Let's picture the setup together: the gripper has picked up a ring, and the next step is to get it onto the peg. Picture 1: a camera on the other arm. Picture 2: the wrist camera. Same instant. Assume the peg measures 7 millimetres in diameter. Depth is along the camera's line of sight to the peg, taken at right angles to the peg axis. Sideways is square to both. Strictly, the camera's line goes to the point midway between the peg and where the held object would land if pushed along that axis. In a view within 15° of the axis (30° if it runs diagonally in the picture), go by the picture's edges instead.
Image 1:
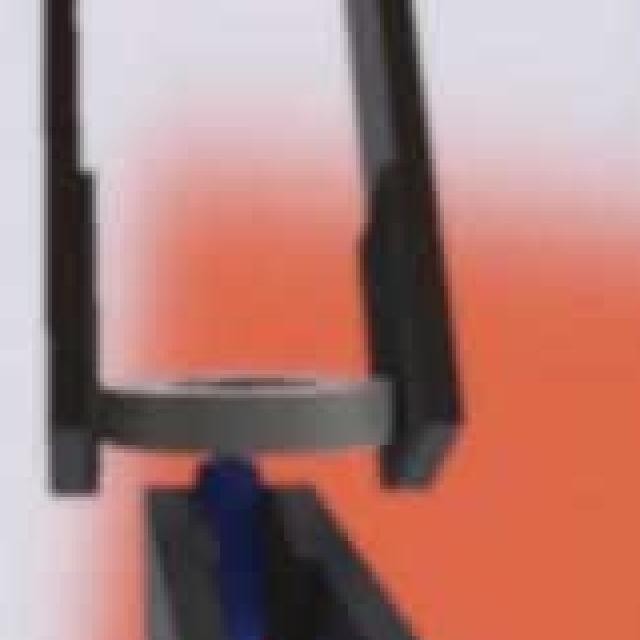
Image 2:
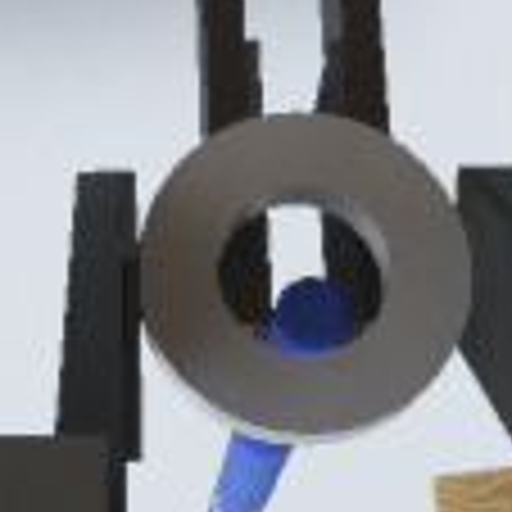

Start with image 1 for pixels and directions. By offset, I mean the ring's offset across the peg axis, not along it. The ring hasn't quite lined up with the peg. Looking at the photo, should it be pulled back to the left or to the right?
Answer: It should be pulled back to the left.
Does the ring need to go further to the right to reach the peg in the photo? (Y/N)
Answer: N
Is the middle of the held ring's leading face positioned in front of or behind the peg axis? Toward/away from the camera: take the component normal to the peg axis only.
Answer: in front
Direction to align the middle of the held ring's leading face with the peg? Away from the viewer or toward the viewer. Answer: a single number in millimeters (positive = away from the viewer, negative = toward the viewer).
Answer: 1.6
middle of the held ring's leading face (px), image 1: [243, 440]
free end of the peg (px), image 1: [227, 460]
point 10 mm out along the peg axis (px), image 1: [227, 366]
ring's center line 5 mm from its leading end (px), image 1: [243, 392]
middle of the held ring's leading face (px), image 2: [298, 285]
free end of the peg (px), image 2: [313, 310]
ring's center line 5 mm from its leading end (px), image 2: [302, 271]
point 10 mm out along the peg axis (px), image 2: [323, 283]
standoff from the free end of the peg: 2.3 mm
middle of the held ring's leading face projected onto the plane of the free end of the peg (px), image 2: [295, 291]
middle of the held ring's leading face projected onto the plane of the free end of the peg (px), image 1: [243, 462]
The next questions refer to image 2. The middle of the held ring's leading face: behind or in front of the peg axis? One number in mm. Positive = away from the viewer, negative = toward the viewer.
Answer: 1.1
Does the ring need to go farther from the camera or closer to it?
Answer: Closer to the camera, by 1.1 mm.
